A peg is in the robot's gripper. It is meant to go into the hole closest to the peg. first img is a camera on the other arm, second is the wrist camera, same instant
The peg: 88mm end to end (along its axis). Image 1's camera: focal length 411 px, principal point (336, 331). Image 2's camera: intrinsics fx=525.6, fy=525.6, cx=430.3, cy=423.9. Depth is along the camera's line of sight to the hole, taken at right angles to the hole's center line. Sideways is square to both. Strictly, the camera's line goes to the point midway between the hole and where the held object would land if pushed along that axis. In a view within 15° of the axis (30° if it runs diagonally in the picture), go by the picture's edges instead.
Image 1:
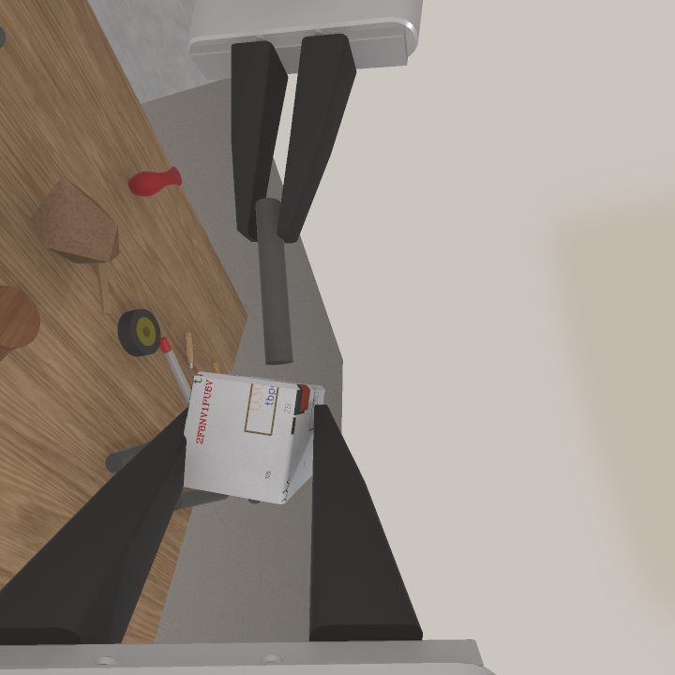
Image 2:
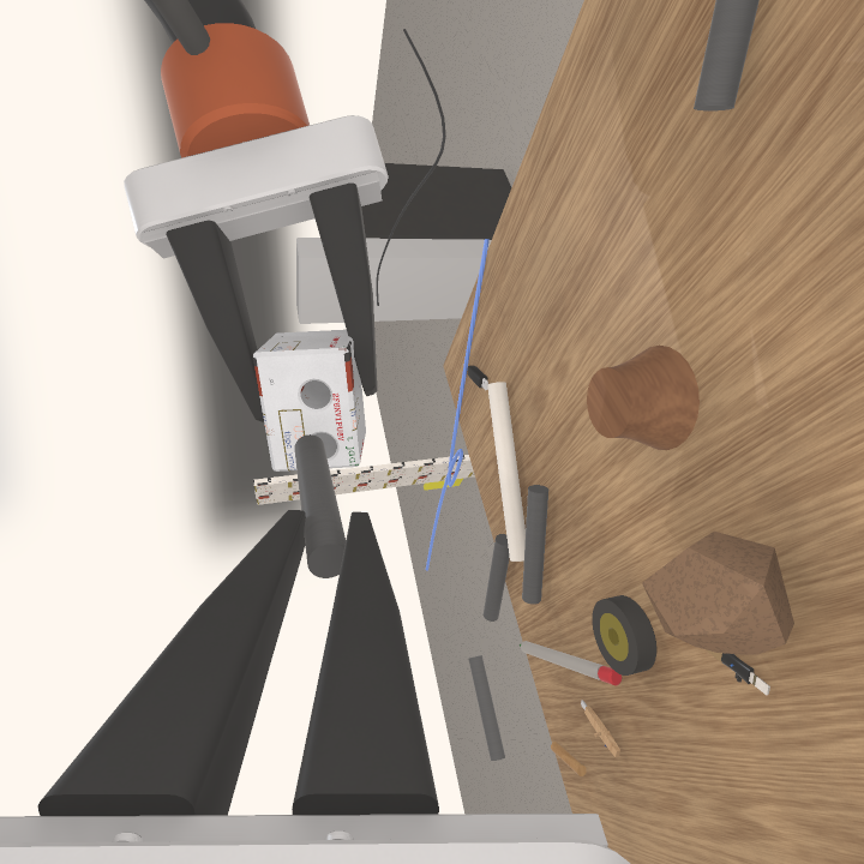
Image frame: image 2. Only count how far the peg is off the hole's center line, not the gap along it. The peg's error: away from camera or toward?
Toward the camera.
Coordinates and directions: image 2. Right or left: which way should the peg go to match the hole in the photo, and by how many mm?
Right, 5.5 mm
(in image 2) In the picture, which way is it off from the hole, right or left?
left
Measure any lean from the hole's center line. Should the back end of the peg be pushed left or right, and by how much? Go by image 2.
Left, 13.4°
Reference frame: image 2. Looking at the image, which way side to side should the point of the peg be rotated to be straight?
Right
